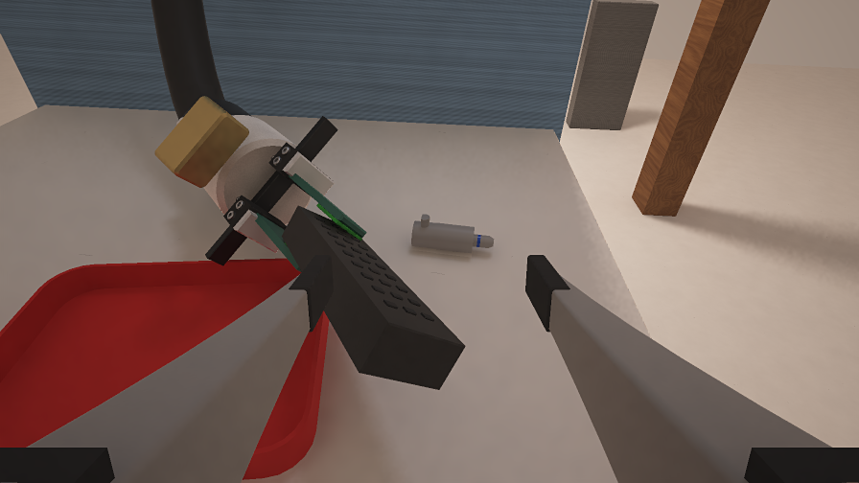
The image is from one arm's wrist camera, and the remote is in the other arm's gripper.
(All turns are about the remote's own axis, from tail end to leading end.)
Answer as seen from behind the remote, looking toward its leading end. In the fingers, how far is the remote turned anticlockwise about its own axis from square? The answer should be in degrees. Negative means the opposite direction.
-13
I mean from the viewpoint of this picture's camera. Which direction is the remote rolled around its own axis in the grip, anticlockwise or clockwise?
anticlockwise
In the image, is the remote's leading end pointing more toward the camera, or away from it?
toward
